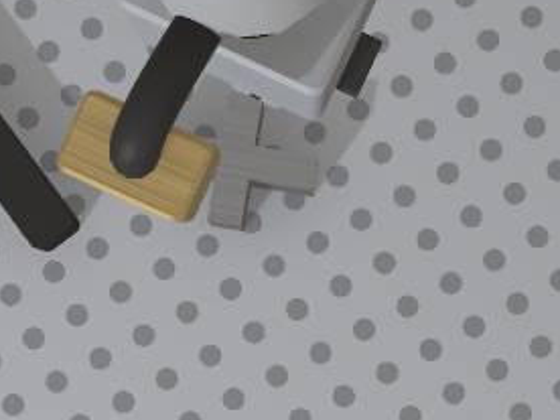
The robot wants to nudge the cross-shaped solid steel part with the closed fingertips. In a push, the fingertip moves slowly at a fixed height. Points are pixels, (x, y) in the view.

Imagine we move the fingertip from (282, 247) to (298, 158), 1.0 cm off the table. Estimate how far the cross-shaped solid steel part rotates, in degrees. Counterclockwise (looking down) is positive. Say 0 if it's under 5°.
33
